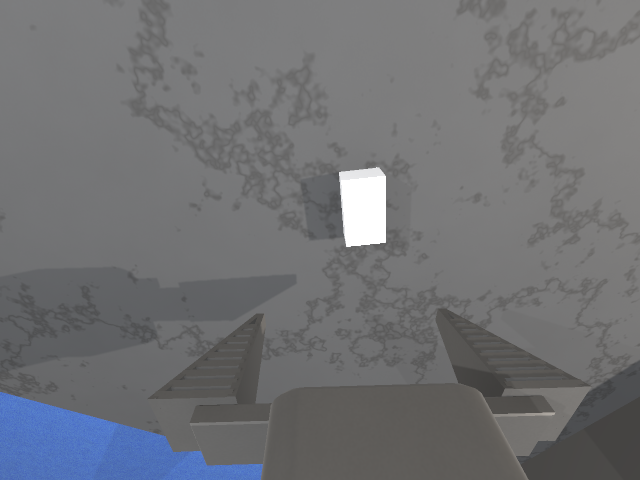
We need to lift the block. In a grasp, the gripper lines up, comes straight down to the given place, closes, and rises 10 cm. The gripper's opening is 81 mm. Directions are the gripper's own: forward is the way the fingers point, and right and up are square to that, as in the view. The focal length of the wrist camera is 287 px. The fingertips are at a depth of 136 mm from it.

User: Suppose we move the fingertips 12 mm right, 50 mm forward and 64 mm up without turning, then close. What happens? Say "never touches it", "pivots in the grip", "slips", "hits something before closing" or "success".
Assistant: never touches it

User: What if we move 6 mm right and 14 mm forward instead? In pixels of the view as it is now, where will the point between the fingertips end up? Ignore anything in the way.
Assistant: [360, 297]

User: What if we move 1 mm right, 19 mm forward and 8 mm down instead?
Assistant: [349, 302]

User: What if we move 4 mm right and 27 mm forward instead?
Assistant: [351, 282]

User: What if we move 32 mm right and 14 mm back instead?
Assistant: [428, 337]

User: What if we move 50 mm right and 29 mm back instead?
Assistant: [488, 367]

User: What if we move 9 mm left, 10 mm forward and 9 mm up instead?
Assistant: [331, 289]
